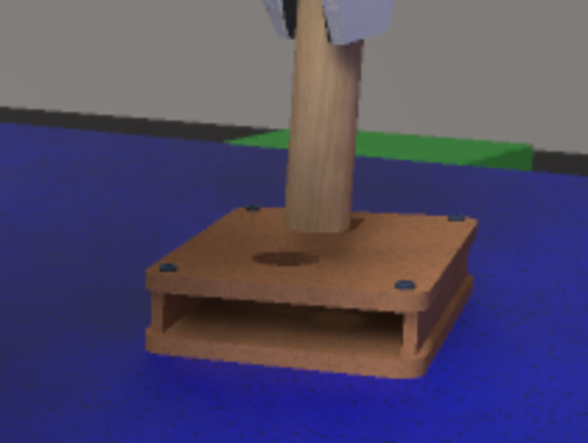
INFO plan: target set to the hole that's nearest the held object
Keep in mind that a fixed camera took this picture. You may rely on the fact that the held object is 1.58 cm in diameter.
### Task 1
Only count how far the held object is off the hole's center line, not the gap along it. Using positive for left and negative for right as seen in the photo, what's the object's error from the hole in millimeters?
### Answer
-7.1 mm
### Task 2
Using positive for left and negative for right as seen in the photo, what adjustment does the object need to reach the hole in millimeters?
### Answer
+7.1 mm
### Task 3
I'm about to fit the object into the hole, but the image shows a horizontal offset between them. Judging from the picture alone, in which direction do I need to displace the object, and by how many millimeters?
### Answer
Left, 7.1 mm.
